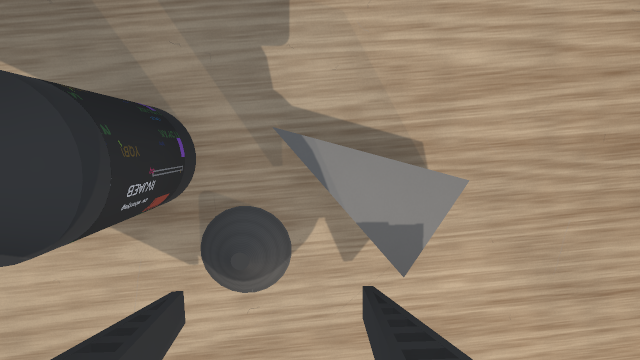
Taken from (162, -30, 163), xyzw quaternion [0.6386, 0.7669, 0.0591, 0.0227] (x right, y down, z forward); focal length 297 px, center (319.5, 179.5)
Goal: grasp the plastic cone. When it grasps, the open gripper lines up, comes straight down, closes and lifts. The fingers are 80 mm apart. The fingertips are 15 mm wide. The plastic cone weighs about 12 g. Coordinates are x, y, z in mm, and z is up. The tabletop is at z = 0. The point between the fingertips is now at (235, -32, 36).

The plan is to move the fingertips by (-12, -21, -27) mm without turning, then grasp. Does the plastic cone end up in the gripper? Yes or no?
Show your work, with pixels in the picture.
Open fingertips: (168, 251) and (319, 248)
Their height above the table: 9 mm
Way in: clear.
The fingers overlap it by 7 mm from their tips.
They meet a corner or a slope.
That's too steep for friction to hold.
Answer: No
